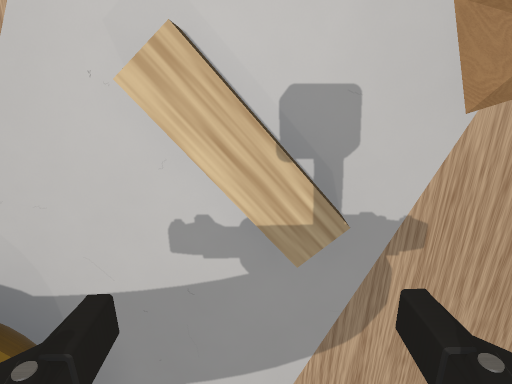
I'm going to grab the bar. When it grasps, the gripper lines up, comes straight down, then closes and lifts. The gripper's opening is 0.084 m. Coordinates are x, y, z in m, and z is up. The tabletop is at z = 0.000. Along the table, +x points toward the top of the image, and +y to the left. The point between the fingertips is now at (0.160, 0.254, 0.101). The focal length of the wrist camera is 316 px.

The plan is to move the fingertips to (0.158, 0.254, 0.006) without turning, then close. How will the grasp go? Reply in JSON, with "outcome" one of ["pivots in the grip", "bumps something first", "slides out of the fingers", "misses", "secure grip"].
{"outcome": "bumps something first"}

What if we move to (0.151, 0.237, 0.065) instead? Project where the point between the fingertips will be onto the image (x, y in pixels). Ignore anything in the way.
(295, 269)

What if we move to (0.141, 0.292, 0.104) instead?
(133, 367)

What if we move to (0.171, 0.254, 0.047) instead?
(255, 210)
